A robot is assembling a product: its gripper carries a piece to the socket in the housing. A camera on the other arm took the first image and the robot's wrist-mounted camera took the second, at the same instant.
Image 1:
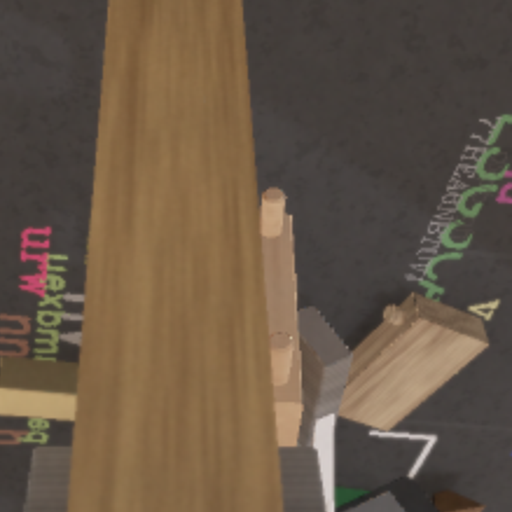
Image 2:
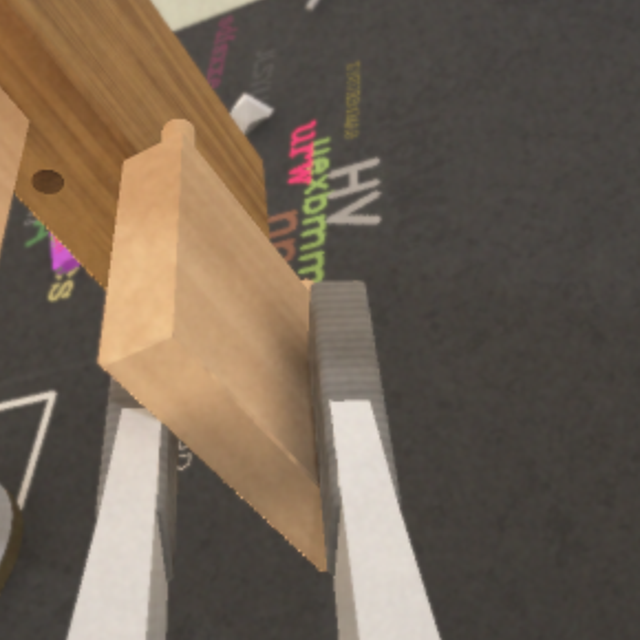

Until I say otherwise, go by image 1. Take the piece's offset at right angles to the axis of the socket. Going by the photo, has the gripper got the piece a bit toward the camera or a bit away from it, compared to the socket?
A bit away from the camera, 3 mm.
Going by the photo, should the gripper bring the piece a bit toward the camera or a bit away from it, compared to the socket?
A bit toward the camera, 3 mm.
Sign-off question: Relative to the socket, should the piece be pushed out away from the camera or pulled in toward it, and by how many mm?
In toward the camera, 3 mm
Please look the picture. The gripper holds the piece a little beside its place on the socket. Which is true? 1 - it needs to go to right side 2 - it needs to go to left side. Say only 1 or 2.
2
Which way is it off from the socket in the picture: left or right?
Right
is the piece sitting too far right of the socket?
yes
